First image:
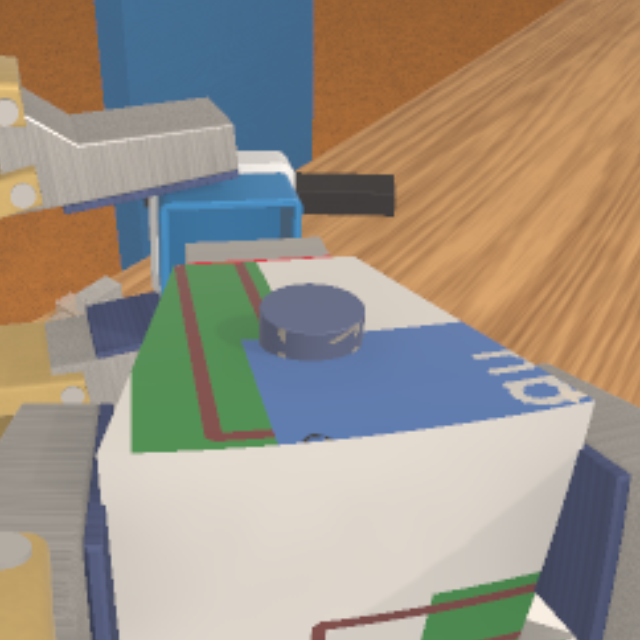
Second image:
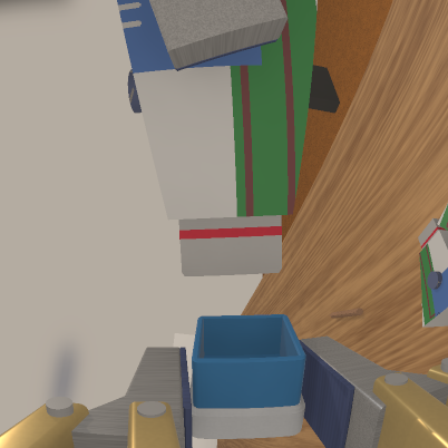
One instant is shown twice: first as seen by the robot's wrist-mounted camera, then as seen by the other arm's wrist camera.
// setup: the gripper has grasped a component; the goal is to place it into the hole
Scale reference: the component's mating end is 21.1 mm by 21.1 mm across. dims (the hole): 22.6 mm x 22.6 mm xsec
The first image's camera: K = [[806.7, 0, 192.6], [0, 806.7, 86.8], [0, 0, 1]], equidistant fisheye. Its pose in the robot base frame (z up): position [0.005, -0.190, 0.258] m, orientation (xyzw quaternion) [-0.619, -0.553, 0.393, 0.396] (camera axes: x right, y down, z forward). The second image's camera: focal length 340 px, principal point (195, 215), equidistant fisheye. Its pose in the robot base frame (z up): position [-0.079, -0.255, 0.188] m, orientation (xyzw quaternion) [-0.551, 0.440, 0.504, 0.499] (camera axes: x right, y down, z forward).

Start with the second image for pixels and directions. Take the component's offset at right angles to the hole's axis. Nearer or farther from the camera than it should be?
farther
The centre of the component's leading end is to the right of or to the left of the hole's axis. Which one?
Left
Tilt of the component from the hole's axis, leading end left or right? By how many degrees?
Right, 1.6°
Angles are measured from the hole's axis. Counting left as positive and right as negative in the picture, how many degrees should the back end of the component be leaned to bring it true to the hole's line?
-1.6°
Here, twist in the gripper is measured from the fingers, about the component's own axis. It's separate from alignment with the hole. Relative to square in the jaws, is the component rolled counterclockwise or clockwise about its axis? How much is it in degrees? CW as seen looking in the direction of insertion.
0.0°
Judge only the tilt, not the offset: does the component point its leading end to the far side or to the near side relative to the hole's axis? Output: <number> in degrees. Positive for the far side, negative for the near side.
0.0
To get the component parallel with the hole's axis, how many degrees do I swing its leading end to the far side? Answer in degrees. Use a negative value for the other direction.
0.0
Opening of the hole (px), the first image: (231, 266)
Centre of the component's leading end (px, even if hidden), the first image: (251, 296)
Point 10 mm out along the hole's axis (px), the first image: (237, 292)
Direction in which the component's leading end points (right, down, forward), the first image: [-0.07, -0.23, 0.97]
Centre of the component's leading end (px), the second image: (230, 263)
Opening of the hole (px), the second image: (246, 334)
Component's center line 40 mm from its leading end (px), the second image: (222, 95)
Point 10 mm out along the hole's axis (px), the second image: (247, 298)
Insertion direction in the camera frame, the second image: [0.02, 0.99, 0.12]
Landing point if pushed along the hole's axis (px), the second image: (230, 333)
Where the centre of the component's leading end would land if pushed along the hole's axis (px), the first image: (236, 246)
